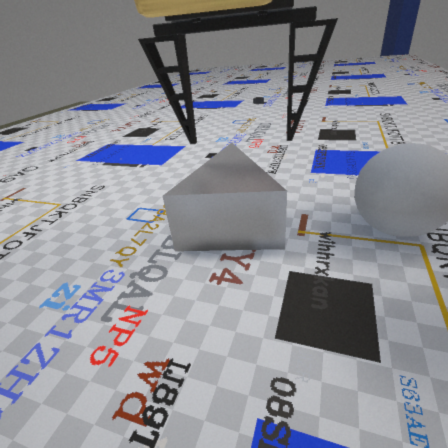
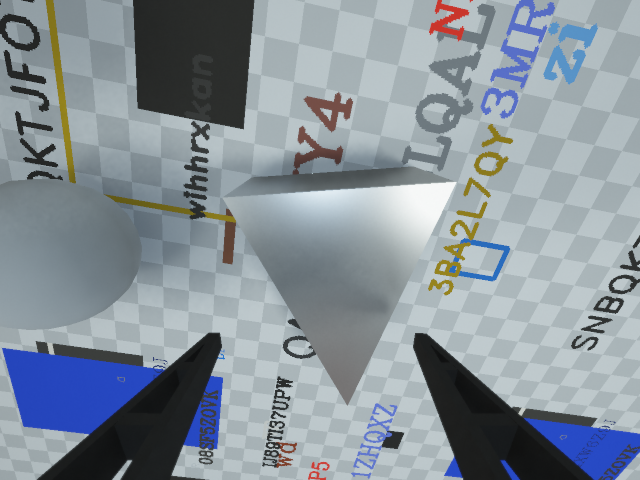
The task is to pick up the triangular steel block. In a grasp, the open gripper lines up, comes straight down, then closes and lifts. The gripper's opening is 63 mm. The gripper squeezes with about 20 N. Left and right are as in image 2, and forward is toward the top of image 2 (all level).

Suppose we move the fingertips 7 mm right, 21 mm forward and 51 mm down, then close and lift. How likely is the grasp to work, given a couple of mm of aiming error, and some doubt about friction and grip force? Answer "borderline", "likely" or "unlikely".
borderline

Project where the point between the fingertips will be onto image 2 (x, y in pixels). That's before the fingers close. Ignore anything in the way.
(333, 228)
